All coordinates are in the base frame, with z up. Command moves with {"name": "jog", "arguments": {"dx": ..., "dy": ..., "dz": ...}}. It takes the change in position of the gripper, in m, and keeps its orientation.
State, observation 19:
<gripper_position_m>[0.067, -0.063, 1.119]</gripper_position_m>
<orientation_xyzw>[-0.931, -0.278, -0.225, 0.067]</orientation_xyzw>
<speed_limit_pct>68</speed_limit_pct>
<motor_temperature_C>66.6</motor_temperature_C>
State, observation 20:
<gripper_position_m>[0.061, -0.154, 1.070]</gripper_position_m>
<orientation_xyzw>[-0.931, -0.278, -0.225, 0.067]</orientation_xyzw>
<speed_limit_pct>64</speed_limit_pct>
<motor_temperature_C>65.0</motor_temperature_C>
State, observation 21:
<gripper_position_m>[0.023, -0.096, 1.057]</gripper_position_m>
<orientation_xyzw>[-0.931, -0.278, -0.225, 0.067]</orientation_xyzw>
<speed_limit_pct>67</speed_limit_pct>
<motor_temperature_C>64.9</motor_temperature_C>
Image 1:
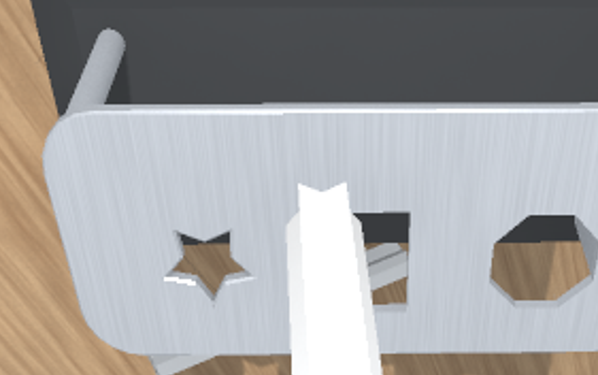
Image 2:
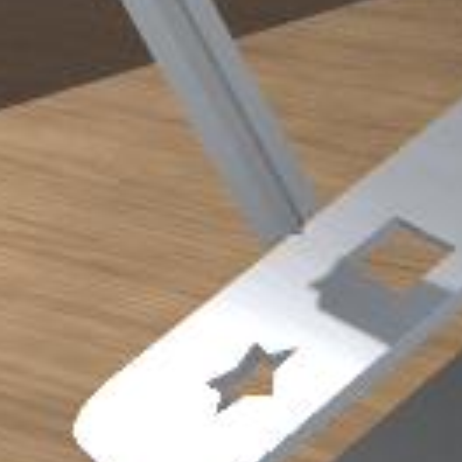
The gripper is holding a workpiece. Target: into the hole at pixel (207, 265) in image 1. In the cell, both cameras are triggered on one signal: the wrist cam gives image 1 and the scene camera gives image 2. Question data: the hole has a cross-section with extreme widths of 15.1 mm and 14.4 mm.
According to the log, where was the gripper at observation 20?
[0.061, -0.154, 1.070]
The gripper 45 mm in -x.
{"name": "jog", "arguments": {"dx": -0.045, "dy": 0.000, "dz": 0.000}}
